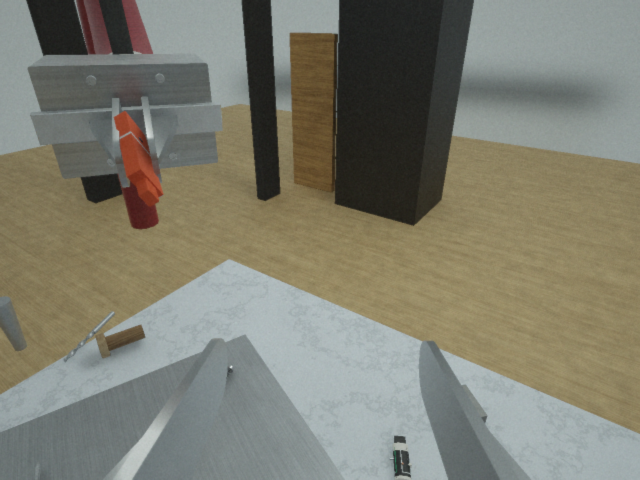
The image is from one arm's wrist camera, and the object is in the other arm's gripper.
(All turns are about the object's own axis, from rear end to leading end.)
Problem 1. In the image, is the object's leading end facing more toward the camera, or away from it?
toward
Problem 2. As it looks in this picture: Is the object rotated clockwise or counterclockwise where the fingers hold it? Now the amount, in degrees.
counterclockwise, 25°
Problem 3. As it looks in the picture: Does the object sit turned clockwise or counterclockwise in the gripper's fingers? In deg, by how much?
counterclockwise, 25°
